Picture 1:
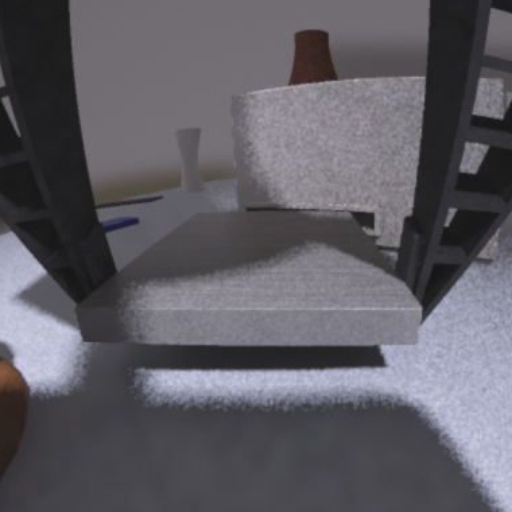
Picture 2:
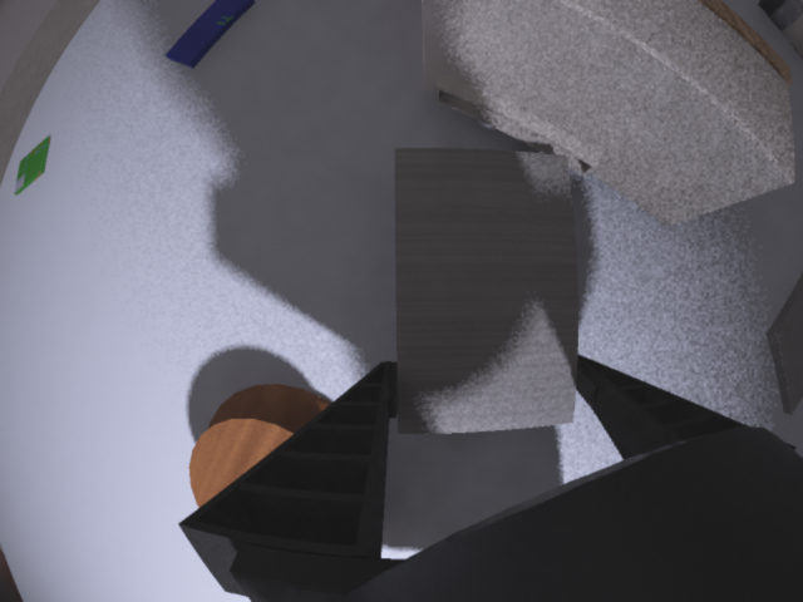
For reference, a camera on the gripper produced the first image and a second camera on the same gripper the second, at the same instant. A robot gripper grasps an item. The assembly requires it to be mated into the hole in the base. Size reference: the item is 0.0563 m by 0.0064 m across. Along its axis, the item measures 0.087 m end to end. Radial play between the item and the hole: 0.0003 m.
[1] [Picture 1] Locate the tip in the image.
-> (272, 219)
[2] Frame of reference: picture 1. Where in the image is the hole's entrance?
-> (305, 217)
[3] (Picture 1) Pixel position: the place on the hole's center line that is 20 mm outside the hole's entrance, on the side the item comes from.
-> (279, 227)
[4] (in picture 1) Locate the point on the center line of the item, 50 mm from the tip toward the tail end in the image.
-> (259, 257)
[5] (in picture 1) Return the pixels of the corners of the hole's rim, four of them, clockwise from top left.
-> (245, 207), (374, 212), (374, 231), (246, 223)
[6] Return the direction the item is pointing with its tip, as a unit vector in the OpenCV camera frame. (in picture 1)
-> [0.00, -0.41, 0.91]
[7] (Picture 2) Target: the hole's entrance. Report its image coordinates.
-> (515, 129)
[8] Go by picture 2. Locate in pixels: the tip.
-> (483, 152)
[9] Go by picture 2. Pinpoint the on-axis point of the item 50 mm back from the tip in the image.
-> (490, 310)
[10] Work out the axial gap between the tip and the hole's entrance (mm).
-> 14.8 mm
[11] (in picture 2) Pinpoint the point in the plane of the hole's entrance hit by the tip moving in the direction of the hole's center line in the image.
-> (500, 119)
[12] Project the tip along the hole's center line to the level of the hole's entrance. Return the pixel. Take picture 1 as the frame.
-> (291, 213)
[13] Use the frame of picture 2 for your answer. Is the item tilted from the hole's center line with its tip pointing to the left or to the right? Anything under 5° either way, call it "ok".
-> left
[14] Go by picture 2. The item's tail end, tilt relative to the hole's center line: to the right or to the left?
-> right
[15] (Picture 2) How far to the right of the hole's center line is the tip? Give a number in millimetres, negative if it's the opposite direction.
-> -6.0
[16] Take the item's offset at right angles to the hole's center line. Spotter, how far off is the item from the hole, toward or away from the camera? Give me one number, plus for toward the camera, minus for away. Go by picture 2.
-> +1.5 mm
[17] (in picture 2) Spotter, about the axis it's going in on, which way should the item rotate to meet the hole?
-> Counterclockwise
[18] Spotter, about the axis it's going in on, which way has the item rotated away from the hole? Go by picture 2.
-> Clockwise
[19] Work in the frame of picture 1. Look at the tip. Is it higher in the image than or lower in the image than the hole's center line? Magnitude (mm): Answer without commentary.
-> higher, 3.5 mm
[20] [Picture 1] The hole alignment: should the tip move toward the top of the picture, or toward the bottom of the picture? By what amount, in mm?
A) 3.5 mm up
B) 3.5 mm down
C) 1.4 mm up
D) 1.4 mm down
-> B
